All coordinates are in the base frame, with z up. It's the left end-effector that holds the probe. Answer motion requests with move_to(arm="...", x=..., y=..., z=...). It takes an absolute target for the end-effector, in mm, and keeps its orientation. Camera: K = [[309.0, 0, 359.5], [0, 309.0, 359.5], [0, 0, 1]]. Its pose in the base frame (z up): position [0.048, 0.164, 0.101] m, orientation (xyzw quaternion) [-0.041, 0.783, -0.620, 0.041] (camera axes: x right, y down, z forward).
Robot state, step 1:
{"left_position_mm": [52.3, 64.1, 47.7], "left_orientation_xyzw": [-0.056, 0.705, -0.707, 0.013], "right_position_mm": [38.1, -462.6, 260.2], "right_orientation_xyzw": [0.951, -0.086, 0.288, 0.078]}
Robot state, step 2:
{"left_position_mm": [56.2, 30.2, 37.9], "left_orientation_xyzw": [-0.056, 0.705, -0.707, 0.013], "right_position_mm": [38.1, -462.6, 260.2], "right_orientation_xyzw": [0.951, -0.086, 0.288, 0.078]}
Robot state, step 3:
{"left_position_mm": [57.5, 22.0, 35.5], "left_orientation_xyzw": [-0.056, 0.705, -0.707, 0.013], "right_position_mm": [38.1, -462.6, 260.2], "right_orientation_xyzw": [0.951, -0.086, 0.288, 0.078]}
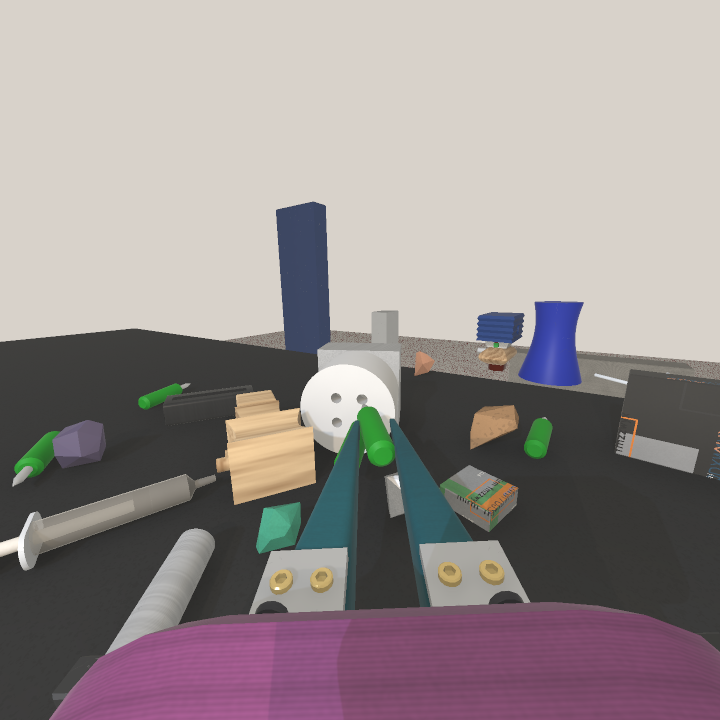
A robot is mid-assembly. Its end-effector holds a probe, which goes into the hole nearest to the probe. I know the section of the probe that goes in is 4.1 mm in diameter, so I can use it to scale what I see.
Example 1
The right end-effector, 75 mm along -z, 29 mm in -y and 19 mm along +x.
move_to(arm="right", x=57.1, y=-491.6, z=185.2)
